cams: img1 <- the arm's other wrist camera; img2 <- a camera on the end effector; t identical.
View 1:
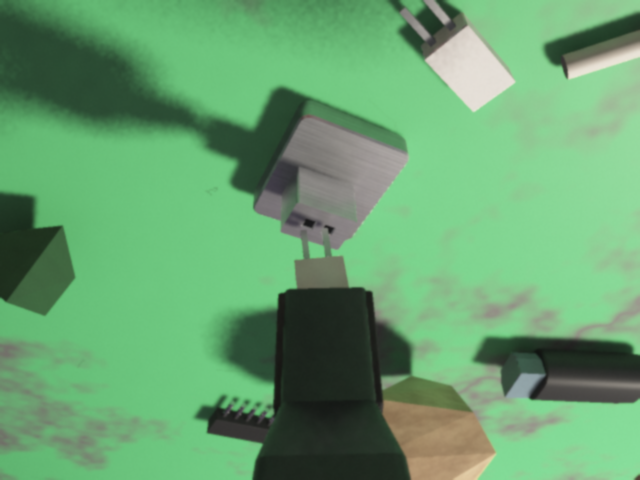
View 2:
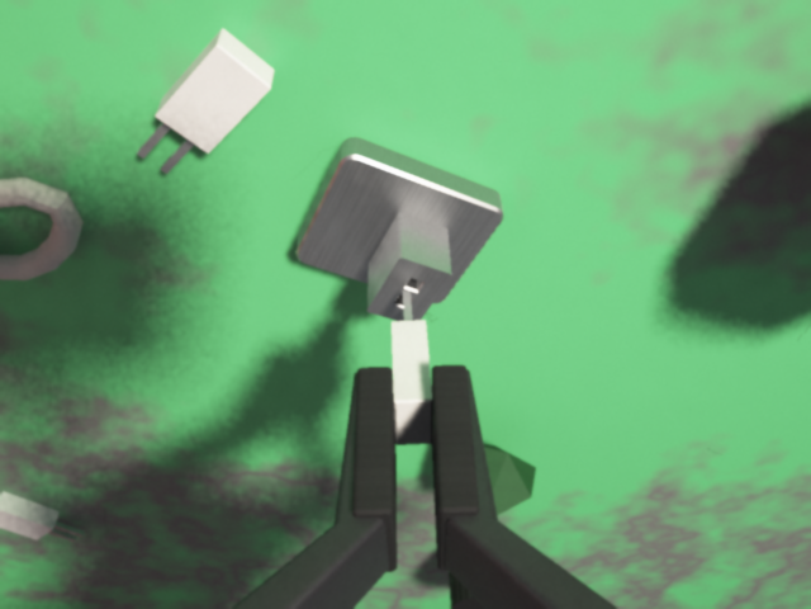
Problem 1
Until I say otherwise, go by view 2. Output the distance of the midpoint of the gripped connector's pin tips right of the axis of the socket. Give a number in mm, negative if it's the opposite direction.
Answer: -0.3
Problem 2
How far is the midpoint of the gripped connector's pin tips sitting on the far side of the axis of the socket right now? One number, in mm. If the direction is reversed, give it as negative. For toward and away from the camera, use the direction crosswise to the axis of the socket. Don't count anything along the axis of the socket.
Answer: 1.1
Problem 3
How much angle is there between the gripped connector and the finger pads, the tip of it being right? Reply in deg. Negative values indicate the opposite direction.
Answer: -1
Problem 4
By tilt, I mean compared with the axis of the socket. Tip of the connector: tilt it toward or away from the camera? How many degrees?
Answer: Toward, 5°
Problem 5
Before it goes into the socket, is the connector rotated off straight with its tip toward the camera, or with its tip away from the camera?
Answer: It's rotated with its tip away from the camera.
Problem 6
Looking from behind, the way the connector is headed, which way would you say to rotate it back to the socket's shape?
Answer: Clockwise.
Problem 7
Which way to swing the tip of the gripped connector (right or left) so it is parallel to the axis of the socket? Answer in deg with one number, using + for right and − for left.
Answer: 1
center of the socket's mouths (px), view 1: (318,227)
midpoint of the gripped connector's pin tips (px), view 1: (314,231)
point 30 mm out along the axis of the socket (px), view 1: (320,329)
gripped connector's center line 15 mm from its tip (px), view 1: (320,279)
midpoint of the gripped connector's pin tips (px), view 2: (407,303)
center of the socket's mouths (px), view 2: (408,293)
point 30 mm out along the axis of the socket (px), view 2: (411,422)
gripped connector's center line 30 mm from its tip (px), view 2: (413,424)
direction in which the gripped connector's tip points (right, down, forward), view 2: [-0.04, -0.65, 0.76]
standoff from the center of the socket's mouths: 1.6 mm
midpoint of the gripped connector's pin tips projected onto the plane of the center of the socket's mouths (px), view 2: (406,297)
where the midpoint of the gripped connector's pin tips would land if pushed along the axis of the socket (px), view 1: (313,226)
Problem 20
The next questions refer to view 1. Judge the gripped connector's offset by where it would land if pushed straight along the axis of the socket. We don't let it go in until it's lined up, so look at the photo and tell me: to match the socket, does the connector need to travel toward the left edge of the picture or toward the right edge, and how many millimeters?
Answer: Toward the right edge, 1.1 mm
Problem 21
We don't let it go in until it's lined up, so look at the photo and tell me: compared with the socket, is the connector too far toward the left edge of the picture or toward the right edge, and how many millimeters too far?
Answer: Toward the left edge, 1.1 mm
